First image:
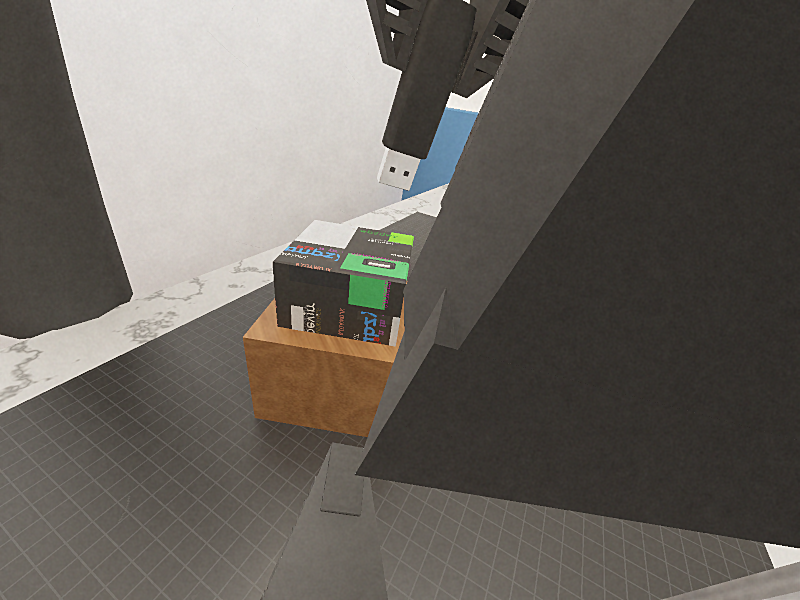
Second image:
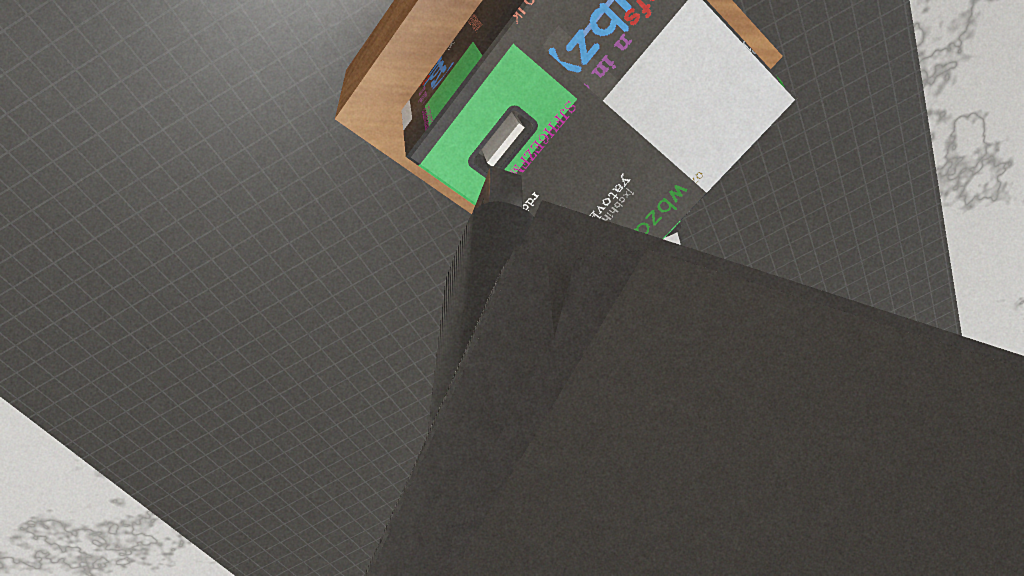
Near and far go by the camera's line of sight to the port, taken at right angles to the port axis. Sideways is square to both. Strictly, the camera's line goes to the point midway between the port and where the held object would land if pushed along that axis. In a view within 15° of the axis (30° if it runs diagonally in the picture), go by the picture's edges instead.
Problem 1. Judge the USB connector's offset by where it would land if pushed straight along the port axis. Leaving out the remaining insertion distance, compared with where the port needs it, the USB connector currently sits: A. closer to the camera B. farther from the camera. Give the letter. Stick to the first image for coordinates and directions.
A

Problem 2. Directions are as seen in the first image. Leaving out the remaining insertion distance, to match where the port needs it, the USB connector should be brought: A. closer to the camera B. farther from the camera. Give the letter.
B

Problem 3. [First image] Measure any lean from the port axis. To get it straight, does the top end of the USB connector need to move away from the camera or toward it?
Away

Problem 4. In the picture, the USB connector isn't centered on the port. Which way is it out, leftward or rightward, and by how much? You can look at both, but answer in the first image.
Rightward, 2 mm

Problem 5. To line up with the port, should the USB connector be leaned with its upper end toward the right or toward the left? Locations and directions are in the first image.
Its upper end should be leaned toward the left.

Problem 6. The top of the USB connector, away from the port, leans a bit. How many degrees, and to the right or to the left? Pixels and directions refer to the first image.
12° to the right
